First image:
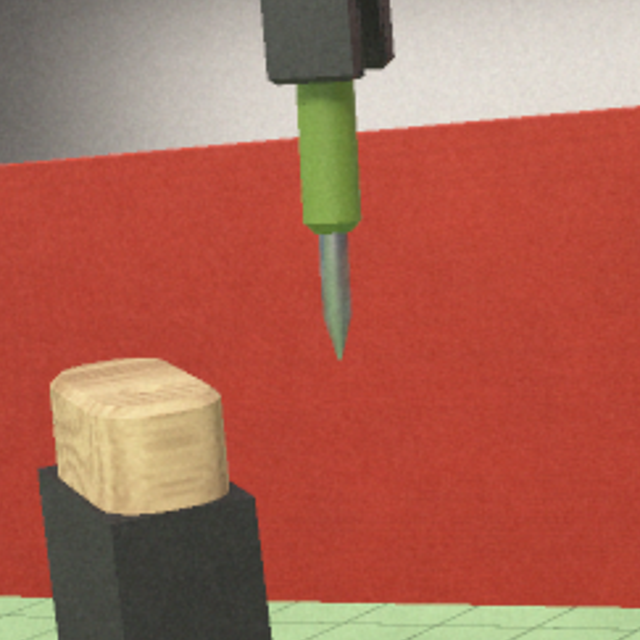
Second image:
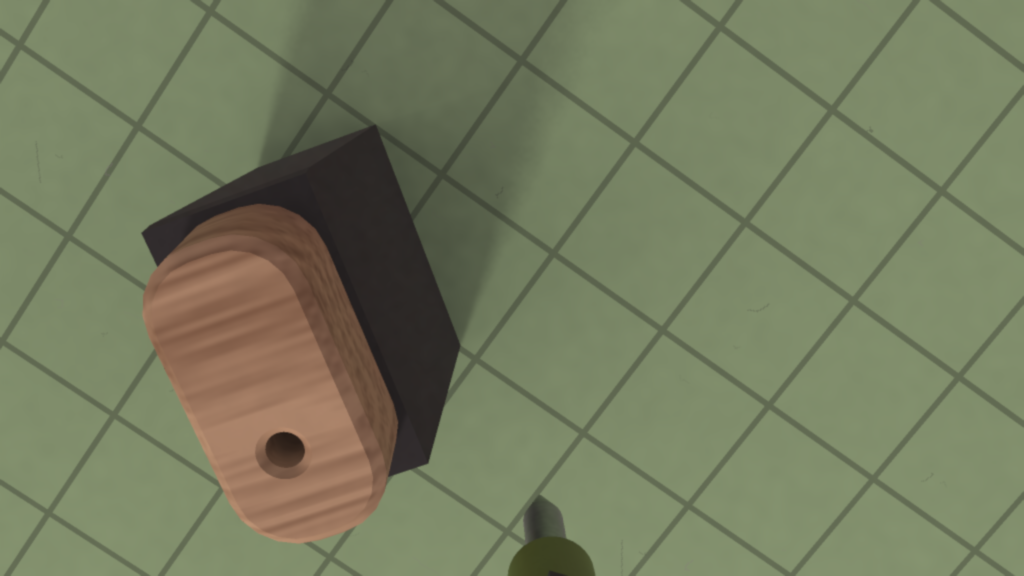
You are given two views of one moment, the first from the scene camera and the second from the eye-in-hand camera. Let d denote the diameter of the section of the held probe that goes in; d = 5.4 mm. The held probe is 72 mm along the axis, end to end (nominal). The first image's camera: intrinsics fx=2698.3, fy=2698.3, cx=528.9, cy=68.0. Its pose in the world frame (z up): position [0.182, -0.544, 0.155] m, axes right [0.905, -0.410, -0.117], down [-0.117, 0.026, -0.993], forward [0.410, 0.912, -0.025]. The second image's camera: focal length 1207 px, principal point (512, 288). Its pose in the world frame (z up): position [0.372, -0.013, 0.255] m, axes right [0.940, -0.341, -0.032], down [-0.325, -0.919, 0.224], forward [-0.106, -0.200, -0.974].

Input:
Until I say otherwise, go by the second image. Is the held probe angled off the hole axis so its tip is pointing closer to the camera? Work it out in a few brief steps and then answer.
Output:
Tip at (539, 497)
20 mm back along its center line: (548, 558)
If it were straight, that would be at (542, 571)
The difference has a component of 13.5 px closer to the camera
At about 7.0 px/mm, that's 13.5 / 7.0 = 1.9 mm
Its tail end leans asin(1.9 / 20) = 5° that way, so its tip points farther from the camera
Final answer: no

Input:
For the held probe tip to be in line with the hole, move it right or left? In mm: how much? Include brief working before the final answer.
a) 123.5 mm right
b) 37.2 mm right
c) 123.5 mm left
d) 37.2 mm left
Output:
Tip at (539, 497), hole at (283, 453)
Gap along the axis ≈ 3.2 mm
Pushed straight in, it lands at (539, 487)
Its miss has a component of 257.6 px right
Scale that way ≈ 6.92 px/mm
Offset = 257.6 / 6.92 = 37.2 mm
Final answer: d

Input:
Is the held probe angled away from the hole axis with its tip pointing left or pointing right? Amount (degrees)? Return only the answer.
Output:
left, 1°
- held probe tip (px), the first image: (339, 359)
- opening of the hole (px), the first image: (141, 389)
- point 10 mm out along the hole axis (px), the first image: (136, 336)
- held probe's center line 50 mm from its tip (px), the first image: (325, 87)
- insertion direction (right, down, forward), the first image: [0.08, 0.99, 0.10]
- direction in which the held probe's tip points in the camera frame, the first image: [0.05, 1.00, 0.01]
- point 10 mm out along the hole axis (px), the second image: (270, 485)
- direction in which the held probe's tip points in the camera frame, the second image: [-0.03, -0.22, 0.98]
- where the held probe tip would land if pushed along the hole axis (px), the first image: (341, 376)

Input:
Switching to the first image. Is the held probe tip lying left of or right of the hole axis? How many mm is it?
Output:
right, 36.6 mm

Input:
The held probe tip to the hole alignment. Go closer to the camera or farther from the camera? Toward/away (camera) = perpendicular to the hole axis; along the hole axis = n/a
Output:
farther
